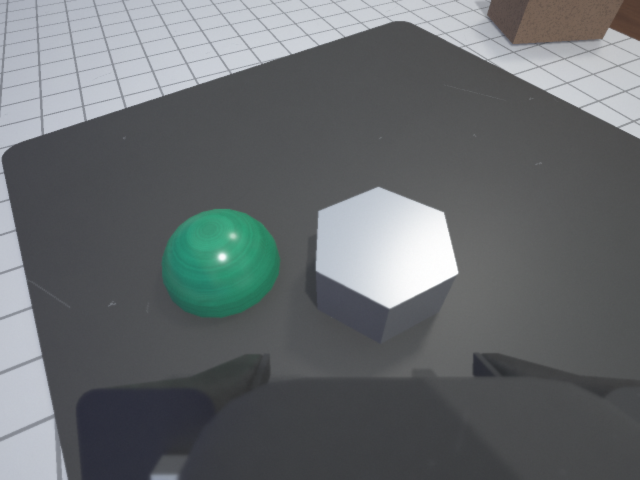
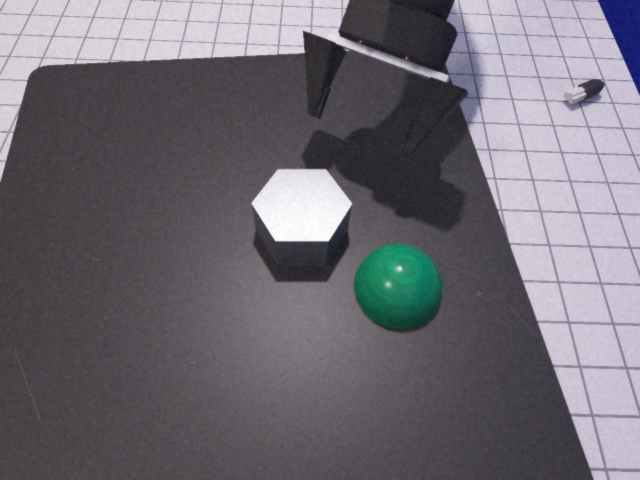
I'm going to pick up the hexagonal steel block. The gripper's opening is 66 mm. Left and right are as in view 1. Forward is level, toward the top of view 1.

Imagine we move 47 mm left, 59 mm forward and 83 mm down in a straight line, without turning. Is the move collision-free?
No
